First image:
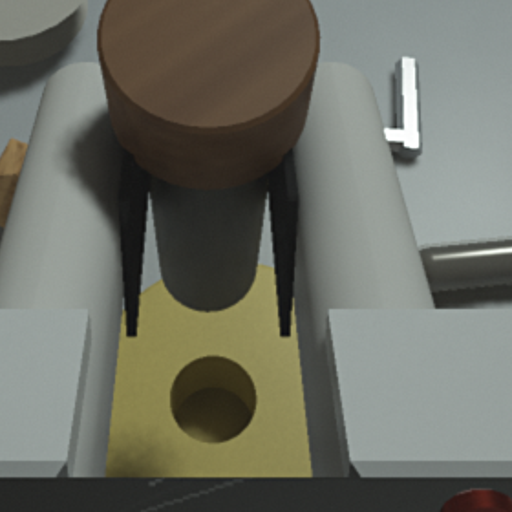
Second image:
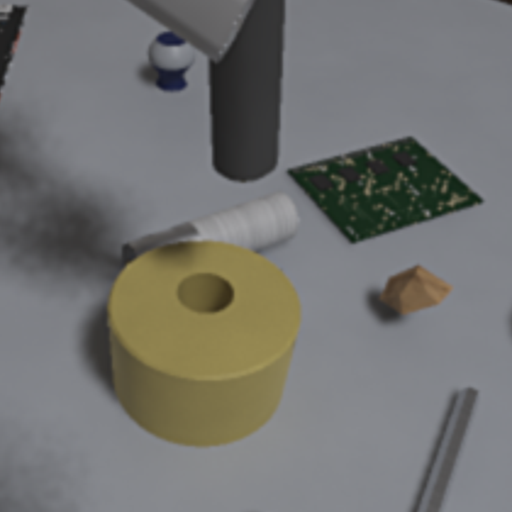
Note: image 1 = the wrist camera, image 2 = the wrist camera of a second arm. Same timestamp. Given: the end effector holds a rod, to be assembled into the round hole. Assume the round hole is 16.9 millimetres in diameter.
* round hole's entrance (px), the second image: [205, 292]
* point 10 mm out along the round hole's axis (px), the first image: [212, 381]
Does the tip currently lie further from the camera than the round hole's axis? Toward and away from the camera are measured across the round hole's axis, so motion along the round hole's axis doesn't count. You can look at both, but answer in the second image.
no
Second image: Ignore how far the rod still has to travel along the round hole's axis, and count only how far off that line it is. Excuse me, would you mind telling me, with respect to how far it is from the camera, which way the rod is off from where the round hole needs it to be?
Too near the camera
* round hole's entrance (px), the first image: [213, 398]
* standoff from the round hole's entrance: 44 mm
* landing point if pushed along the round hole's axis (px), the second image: [229, 298]
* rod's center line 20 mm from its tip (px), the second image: [245, 83]
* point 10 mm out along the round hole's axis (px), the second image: [207, 266]
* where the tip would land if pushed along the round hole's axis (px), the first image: [210, 361]
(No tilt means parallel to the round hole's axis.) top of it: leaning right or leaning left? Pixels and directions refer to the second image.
left
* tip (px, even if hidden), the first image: [208, 267]
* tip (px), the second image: [245, 166]
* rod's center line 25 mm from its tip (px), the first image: [208, 207]
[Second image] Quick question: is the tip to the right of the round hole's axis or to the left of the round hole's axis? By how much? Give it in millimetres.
7 mm right
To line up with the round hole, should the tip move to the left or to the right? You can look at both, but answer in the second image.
left
